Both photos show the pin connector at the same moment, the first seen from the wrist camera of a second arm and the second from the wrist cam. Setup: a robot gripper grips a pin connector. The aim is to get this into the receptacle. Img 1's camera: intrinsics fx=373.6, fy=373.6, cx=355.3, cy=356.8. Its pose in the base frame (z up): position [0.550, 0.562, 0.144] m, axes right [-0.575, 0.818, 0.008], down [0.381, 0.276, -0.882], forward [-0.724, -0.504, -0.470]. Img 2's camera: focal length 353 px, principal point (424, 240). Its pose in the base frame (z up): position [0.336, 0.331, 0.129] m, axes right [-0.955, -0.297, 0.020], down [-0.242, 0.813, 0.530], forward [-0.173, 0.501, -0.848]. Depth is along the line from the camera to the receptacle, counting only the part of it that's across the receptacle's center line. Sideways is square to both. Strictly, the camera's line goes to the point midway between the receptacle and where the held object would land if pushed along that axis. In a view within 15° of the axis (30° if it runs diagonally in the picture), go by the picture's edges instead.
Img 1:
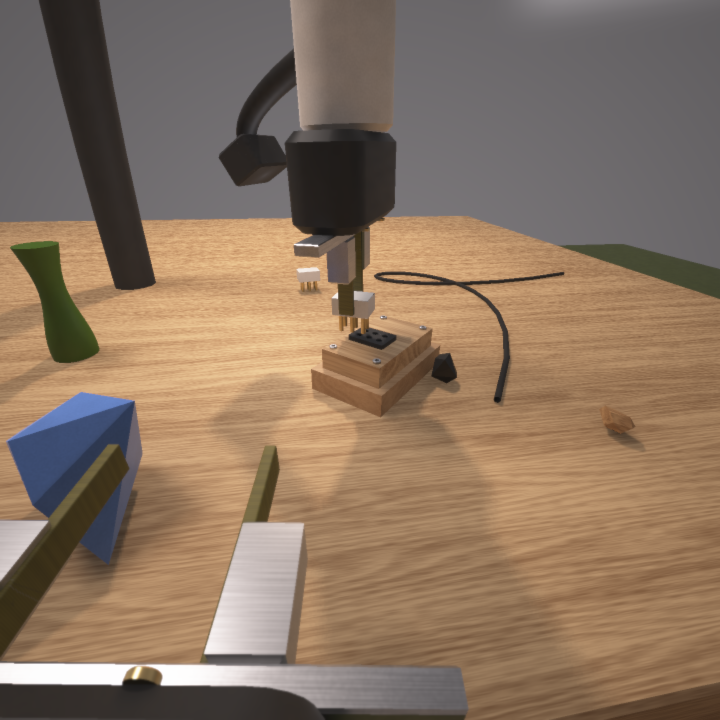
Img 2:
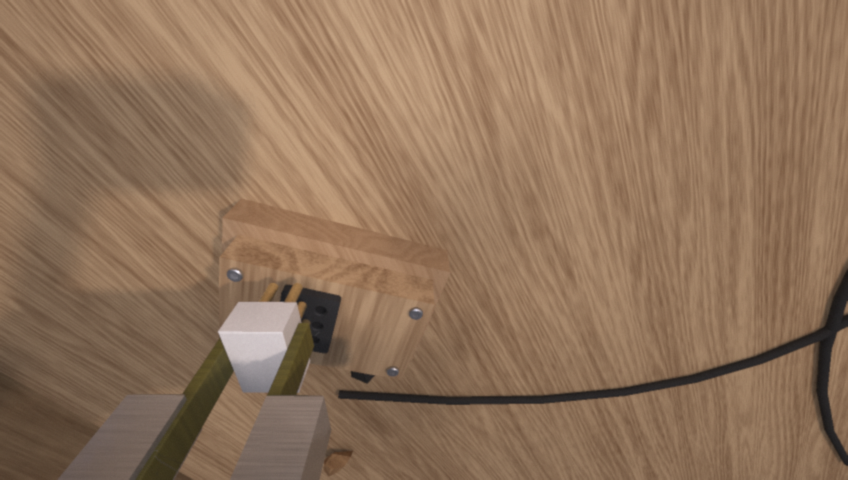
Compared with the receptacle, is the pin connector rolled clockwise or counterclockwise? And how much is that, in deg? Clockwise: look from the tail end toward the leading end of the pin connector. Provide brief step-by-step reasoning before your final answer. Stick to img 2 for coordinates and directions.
Across its leading end, its midline runs from (275, 305) to (305, 305)
Matched to the receptacle, that would run from (275, 301) to (305, 308)
So it's rolled about 17° counterclockwise
So: 17° counterclockwise
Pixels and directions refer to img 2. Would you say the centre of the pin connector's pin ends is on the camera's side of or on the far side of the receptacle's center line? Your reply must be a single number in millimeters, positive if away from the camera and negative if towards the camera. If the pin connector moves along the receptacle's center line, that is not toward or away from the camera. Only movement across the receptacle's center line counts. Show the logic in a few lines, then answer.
Img 2: leading end at (290, 305), receptacle at (306, 324)
Img 1: leading end at (354, 329), receptacle at (372, 335)
Let g be the gap along the axis, d the offset away from img 2's camera, and s the offset to the right in img 2
s ≈ -7.5 mm
In img 2 it looks -4.6 mm out along the axis: 0.74 g + 0.67 d + 0.02 s = -4.6
In img 1 it looks 3.7 mm out along the axis: 0.91 g - 0.27 d + 0.32 s = 3.7
Solving: g = 3.6 mm, d = -10.6 mm
So: -10.6
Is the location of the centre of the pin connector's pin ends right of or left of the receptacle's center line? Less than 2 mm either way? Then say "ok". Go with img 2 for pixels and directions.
left
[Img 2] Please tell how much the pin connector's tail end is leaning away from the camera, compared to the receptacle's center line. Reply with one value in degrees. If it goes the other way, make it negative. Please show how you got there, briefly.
If it were straight, the pin connector would be seen about 46° from end-on
It's seen about 45° from end-on
Its tail end leans 46 - 45 = 1° towards the camera, so its leading end points away from the camera
So: -1
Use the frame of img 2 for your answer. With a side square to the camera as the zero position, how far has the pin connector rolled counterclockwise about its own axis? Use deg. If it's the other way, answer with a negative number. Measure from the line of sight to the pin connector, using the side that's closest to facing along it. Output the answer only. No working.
30
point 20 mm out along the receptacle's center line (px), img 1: (373, 308)
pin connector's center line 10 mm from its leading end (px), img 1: (353, 316)
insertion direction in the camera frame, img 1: [-0.01, 0.88, 0.47]
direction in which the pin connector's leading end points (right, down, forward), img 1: [0.02, 0.87, 0.49]
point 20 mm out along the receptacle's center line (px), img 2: (289, 369)
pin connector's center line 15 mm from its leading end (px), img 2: (274, 338)
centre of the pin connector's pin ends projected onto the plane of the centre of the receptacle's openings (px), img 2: (293, 298)
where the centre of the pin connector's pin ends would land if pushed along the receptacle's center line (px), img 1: (354, 334)
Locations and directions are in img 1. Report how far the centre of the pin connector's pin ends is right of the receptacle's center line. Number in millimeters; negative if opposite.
-12.8
